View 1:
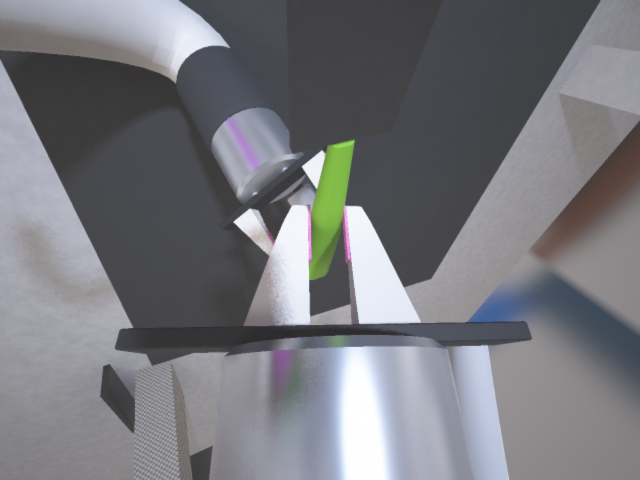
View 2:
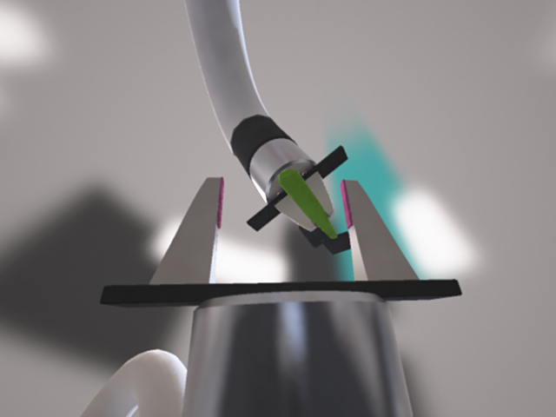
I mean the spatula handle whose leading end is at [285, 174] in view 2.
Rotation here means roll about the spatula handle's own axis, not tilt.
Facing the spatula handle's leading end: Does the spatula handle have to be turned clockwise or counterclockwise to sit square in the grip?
Counterclockwise

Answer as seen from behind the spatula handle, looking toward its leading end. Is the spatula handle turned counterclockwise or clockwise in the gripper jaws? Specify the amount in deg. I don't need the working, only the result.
20 degrees counterclockwise

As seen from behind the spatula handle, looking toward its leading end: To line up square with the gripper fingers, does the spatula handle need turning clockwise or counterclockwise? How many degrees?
20 degrees clockwise
